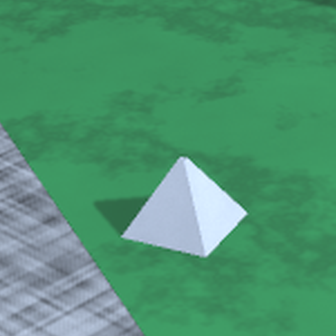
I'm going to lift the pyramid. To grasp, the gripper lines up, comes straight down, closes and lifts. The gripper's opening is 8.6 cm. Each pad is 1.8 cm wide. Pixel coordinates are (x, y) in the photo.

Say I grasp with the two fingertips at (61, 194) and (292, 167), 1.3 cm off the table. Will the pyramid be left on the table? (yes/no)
yes
